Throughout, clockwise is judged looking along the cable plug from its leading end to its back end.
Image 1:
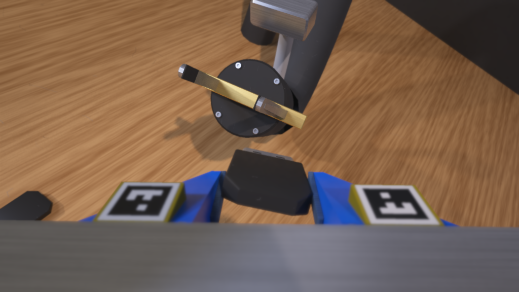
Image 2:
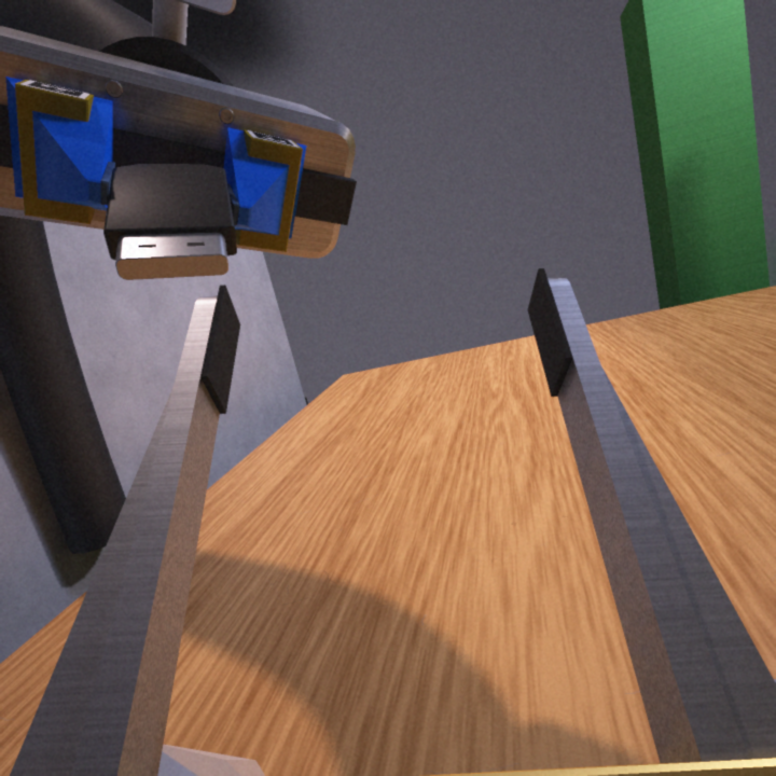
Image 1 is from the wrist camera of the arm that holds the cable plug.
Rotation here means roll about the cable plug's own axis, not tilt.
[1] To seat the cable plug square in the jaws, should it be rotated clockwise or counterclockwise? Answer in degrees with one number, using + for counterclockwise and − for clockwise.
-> -12
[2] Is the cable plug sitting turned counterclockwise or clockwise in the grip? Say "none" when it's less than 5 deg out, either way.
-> Counterclockwise
